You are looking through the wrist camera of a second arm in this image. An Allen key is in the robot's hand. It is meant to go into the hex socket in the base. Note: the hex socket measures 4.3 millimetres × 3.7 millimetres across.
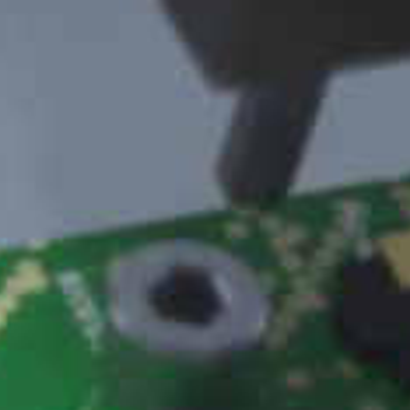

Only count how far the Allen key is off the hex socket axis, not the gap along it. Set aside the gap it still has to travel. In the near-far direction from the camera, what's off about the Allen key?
It's too near the camera.
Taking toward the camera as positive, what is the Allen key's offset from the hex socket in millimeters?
0.8 mm
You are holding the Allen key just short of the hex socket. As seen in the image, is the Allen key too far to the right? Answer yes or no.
Yes
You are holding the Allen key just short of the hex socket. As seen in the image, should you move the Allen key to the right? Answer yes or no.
No
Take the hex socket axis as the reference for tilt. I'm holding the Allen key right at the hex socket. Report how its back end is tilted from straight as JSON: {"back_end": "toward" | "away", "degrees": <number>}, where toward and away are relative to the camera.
{"back_end": "toward", "degrees": 9}
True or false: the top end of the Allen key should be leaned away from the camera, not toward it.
True
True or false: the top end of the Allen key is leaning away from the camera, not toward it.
False
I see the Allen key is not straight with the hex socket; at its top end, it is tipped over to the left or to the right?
It is tipped to the right.
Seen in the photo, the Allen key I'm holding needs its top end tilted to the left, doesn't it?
Yes
